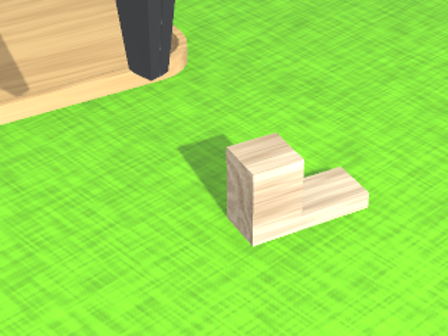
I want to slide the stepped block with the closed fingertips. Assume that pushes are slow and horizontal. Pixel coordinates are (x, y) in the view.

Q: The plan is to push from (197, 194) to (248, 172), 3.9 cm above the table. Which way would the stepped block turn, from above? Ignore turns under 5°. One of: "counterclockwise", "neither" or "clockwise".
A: neither

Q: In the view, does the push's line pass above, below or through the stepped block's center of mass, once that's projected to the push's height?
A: Through it

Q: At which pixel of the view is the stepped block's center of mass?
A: (278, 191)
